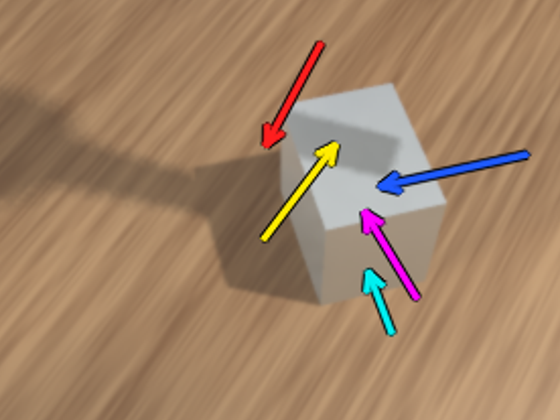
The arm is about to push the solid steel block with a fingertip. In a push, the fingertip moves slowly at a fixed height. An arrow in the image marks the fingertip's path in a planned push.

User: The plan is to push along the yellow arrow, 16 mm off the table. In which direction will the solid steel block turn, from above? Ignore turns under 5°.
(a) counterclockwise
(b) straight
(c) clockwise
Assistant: c
